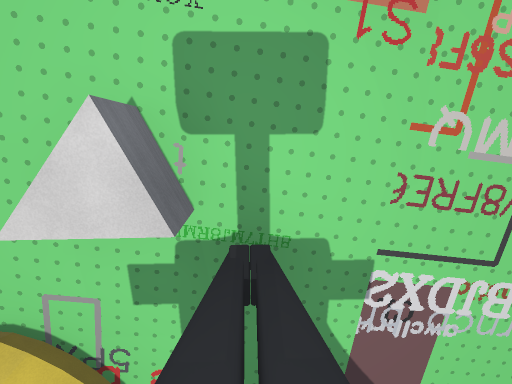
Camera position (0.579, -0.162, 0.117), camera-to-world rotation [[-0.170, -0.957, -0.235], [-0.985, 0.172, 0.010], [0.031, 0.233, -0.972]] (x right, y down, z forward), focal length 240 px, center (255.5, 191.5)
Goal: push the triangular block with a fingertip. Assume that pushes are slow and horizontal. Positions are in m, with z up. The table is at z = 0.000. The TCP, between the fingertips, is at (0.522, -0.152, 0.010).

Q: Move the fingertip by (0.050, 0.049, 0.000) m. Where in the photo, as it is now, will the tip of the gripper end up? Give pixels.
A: (121, 175)

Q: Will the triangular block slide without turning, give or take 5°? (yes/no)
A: no
